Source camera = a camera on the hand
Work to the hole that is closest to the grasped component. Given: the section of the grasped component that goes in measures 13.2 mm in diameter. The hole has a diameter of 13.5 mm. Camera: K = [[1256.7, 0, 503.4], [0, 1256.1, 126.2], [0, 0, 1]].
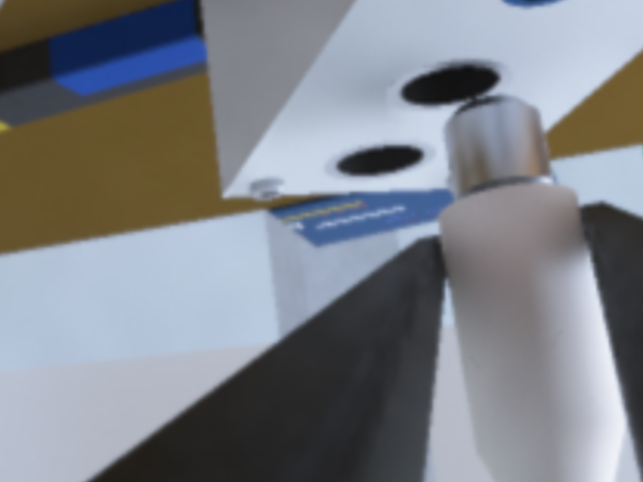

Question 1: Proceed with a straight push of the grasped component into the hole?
No. Move the grasped component 4.5 mm to the left and 1.7 mm nearer to the camera. Then push it straight in.

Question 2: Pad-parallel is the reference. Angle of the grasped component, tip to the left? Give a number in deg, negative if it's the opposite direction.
0

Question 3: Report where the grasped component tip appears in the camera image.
[488, 109]

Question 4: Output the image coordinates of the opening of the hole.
[450, 86]

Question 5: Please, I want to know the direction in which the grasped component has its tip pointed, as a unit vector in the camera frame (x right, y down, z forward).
[-0.17, -0.92, 0.36]

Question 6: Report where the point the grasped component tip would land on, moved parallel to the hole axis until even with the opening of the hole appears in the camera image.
[484, 84]

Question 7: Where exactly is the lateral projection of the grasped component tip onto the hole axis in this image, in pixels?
[454, 110]
